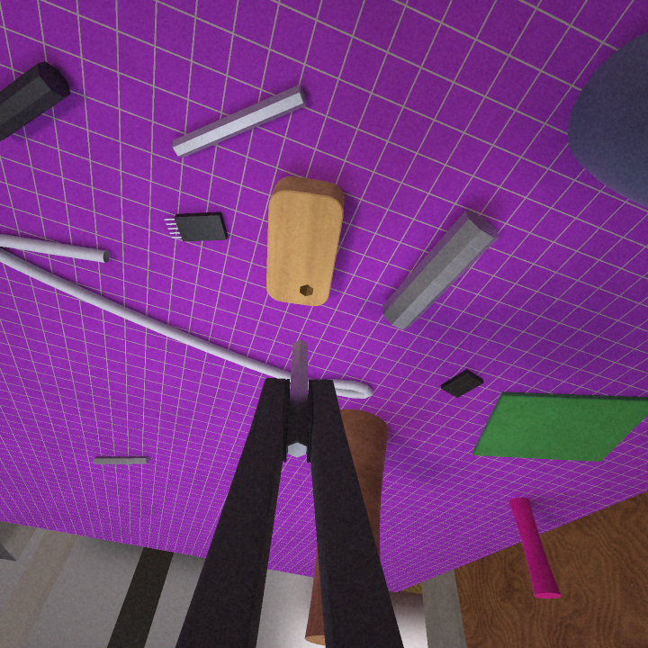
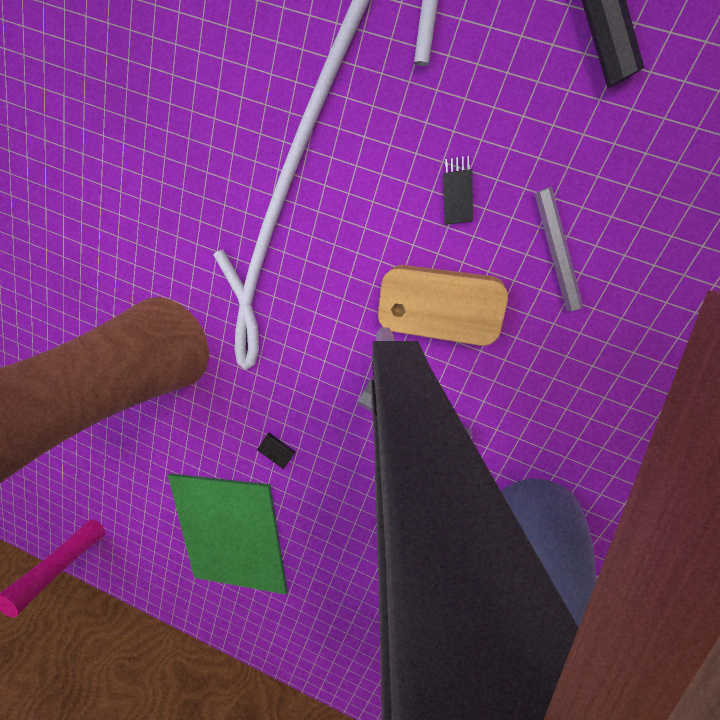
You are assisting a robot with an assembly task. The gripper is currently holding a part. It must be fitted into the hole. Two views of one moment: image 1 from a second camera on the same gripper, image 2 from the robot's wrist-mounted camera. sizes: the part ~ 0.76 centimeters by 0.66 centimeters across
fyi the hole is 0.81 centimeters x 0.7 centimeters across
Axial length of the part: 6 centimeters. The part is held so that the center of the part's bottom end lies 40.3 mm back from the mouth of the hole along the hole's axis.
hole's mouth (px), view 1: [306, 290]
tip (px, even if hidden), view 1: [300, 346]
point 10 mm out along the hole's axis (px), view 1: [304, 302]
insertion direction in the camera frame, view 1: [0.08, -0.69, 0.72]
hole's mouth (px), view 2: [398, 310]
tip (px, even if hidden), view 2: [384, 334]
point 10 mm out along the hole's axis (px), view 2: [395, 314]
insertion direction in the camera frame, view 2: [0.26, -0.34, 0.90]
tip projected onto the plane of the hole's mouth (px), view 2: [398, 312]
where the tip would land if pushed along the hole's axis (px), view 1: [308, 290]
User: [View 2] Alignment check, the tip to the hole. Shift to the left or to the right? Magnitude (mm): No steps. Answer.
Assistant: left, 0.2 mm
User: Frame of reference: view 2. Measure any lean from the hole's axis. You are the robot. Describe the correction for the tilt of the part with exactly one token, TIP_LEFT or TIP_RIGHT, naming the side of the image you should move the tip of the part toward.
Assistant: TIP_RIGHT
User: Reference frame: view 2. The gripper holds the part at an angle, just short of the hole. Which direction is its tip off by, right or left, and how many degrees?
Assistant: Left, 15 degrees
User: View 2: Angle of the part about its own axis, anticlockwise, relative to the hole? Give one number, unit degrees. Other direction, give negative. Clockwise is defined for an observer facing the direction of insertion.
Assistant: 4
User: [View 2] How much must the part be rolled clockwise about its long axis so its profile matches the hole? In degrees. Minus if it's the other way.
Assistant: 4
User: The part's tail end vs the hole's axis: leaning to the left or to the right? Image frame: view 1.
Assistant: right
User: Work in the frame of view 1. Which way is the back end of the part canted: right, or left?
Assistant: It's canted right.
